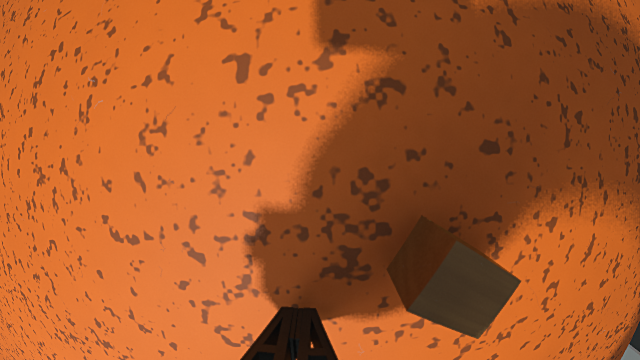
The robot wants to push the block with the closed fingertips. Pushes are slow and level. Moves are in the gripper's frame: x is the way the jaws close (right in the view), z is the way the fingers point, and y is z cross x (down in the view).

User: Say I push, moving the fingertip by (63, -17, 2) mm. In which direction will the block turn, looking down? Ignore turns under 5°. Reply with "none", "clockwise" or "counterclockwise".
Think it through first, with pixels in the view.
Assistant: The push goes from (299, 318) to (446, 281).
In the view, it goes mostly right.
The center of mass is at (451, 276). Projected to the push's height, it's at (441, 265).
The push's line passes below the center of mass.
Pushing right, below the center of mass, turns it counterclockwise.
Answer: counterclockwise

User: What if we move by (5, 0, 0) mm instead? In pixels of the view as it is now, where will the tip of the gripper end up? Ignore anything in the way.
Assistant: (309, 319)

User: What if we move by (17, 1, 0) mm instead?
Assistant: (339, 321)
